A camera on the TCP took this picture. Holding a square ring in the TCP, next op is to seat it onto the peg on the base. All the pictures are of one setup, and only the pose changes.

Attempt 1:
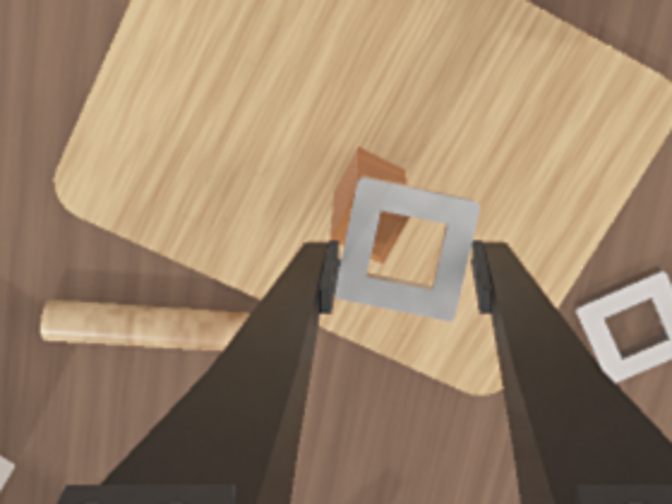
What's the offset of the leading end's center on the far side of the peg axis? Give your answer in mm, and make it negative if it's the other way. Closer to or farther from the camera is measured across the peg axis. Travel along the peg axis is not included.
1.7
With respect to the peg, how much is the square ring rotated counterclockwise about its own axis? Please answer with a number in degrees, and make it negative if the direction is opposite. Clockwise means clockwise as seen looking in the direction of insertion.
15

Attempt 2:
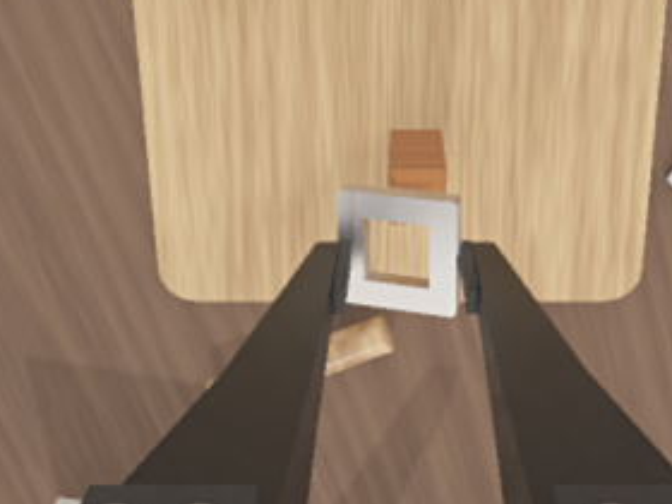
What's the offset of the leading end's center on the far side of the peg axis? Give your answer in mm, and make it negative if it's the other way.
4.2
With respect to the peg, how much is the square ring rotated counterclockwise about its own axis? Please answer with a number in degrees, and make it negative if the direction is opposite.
0

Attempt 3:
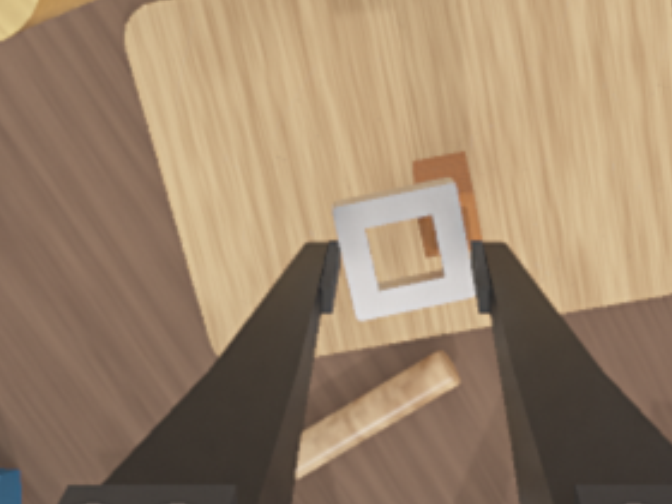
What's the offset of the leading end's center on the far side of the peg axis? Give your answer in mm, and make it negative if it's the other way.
0.7
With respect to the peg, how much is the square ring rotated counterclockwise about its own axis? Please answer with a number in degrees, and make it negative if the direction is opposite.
0

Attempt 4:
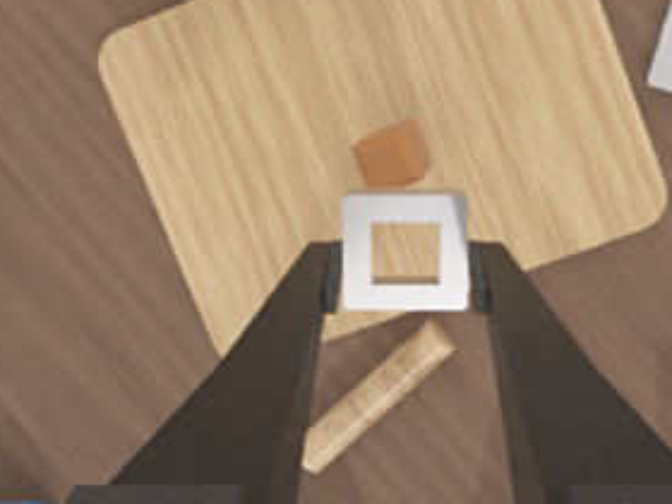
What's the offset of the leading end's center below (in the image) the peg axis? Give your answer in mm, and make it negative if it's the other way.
13.9
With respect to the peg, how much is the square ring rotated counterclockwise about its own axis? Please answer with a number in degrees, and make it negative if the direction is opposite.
-22
